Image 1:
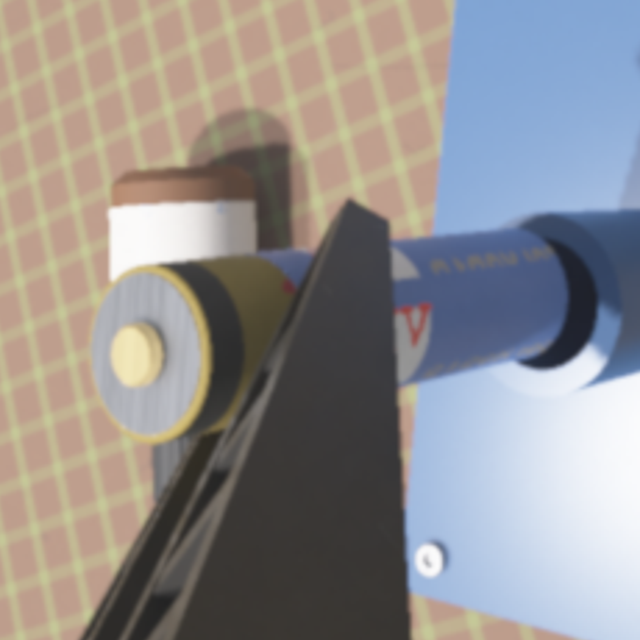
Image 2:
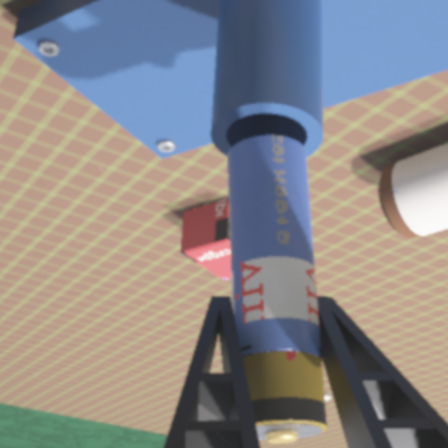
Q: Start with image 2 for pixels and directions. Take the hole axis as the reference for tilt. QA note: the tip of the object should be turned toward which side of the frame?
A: Right
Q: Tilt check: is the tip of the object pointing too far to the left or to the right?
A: left
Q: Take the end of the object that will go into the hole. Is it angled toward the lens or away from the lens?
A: Toward the lens
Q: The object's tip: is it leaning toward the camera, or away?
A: toward
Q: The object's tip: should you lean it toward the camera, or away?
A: away
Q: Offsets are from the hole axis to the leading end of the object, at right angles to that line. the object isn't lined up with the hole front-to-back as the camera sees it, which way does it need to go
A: forward, toward the camera
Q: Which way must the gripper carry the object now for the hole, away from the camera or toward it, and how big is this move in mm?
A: Toward the camera, 2.3 mm.
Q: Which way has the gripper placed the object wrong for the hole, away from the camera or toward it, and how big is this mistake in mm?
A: Away from the camera, 2.3 mm.
